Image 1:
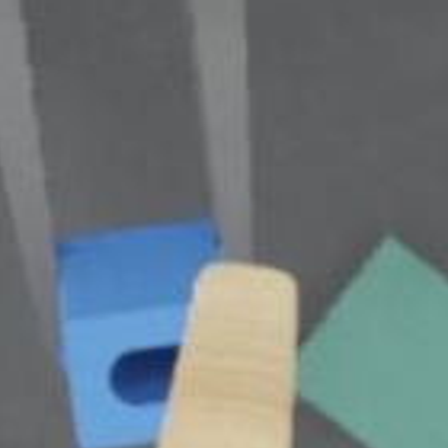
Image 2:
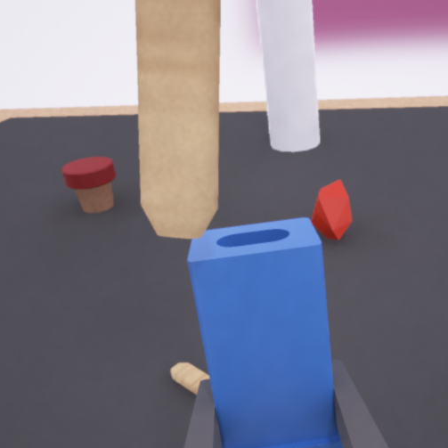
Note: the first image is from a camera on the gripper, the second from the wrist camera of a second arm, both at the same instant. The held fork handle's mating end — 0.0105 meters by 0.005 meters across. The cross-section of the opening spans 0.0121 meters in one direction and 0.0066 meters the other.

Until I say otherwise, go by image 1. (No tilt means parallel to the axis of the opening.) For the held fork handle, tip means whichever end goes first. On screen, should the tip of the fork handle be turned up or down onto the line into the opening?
down
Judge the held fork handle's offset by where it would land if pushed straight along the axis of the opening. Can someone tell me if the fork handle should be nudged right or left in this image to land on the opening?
It should be nudged left.
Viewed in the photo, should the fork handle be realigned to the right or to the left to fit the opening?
Left
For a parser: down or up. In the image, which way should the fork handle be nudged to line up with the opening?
down
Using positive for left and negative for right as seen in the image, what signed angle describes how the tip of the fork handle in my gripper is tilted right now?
-9°
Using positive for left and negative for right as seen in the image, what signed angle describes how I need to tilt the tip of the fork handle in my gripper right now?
9°
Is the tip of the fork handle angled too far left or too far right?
Too far right
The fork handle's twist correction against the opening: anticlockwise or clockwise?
The twist correction is anticlockwise.
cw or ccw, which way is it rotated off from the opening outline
cw
